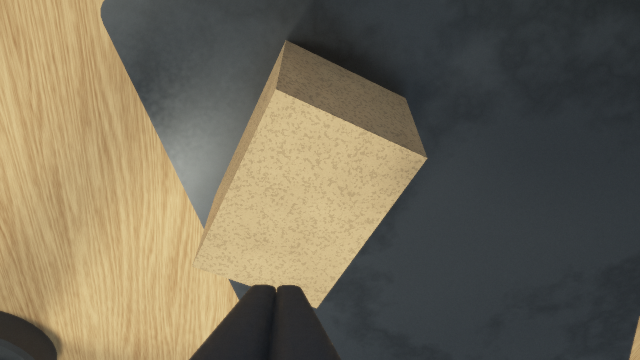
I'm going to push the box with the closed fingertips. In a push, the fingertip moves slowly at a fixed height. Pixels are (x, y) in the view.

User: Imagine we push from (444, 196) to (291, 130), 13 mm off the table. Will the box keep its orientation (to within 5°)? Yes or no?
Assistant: No
